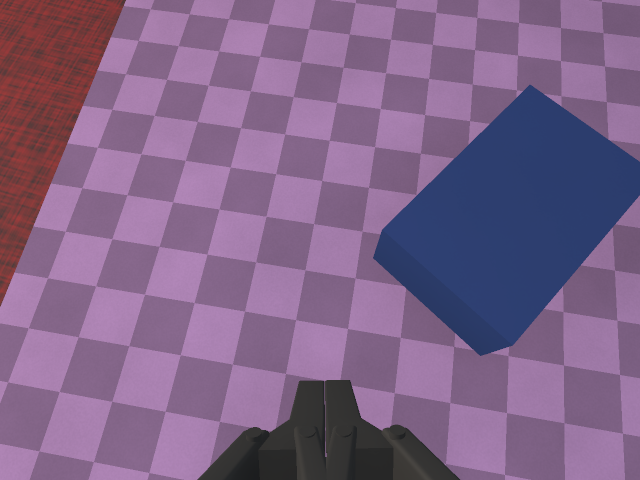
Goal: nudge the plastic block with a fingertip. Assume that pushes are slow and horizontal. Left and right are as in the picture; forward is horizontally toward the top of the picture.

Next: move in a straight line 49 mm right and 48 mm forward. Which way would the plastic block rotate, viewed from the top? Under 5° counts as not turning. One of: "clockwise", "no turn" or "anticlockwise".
no turn
